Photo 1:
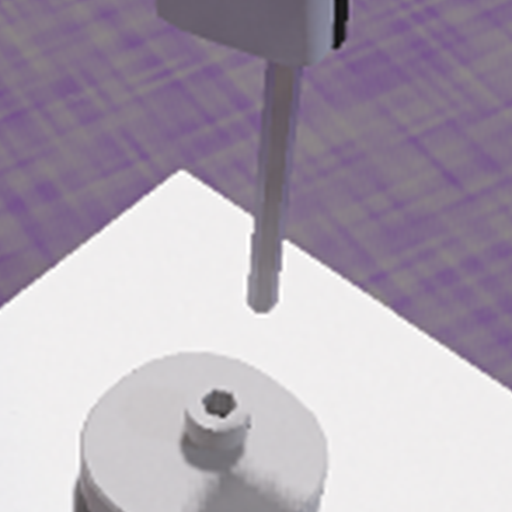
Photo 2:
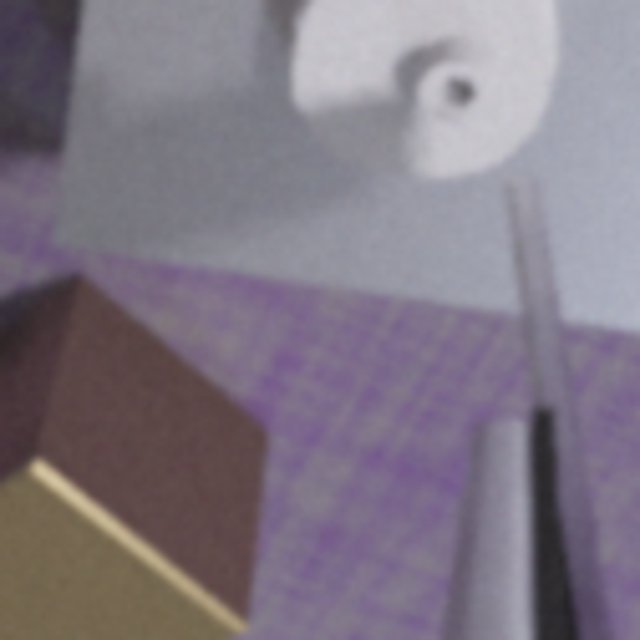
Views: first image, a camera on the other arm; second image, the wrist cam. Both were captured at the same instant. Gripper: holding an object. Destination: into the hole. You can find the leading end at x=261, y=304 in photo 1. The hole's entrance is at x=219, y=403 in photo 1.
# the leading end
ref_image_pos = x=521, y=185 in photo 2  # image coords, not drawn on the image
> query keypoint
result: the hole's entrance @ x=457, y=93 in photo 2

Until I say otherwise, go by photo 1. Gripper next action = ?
Tilt the object's rear end 5 degrees toward the camera, pivoting on its leading end. Twist it 11 degrees clockwise, as seen from its rear end. Move the object 3.3 mm left and 4.9 mm toward the camera. Then guide it straight in.
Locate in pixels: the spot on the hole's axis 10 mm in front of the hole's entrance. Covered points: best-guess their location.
x=225, y=347
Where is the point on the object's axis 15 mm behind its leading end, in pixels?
x=272, y=196
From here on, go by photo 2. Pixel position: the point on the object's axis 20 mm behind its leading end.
x=546, y=349
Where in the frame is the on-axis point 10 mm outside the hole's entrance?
x=457, y=165
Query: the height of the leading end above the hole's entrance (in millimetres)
11.7
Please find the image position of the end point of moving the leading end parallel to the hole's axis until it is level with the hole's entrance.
x=517, y=100
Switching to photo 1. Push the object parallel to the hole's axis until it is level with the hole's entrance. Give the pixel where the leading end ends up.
x=252, y=371
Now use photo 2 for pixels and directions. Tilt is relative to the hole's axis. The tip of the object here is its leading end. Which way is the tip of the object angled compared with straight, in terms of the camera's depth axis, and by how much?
Away from the camera, 3°
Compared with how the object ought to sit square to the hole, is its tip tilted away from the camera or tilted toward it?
Away from the camera
